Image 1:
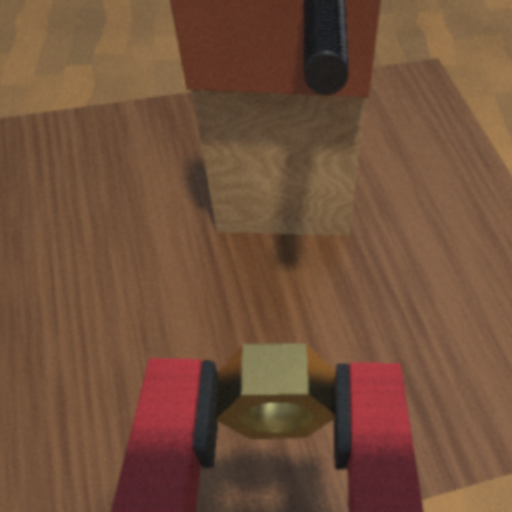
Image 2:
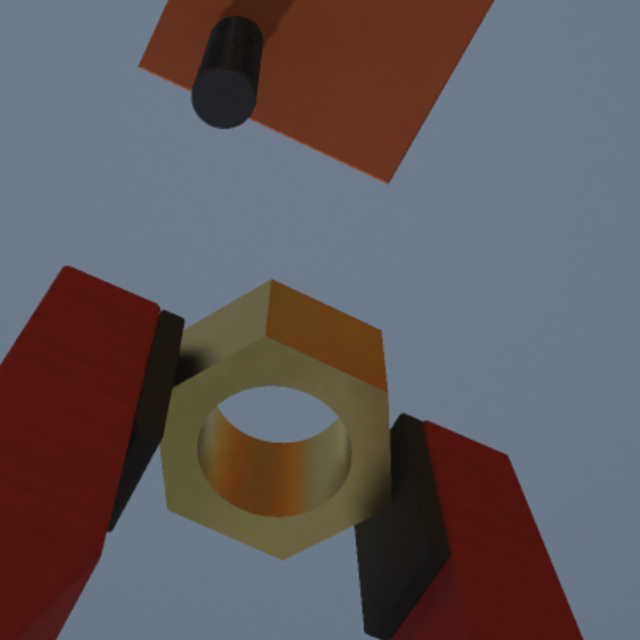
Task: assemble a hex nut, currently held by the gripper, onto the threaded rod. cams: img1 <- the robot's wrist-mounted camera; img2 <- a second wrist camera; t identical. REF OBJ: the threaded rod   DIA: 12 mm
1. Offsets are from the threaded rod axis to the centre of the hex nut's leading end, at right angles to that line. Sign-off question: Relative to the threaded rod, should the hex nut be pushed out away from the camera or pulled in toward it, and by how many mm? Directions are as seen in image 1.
In toward the camera, 4 mm
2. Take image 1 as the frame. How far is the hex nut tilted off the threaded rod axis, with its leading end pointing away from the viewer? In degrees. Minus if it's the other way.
0
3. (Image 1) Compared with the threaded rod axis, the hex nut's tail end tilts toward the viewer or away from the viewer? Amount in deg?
0°
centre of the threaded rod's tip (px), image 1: (326, 74)
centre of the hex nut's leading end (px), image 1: (276, 369)
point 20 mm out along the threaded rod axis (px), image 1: (327, 126)
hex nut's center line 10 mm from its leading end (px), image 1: (276, 417)
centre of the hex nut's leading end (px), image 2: (279, 384)
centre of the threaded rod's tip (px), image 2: (223, 98)
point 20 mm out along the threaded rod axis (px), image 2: (214, 137)
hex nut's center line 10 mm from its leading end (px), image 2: (274, 451)
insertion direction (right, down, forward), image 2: [0.03, -0.34, 0.94]
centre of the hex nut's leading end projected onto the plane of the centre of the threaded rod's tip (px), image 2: (285, 105)
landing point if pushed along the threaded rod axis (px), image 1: (285, 87)
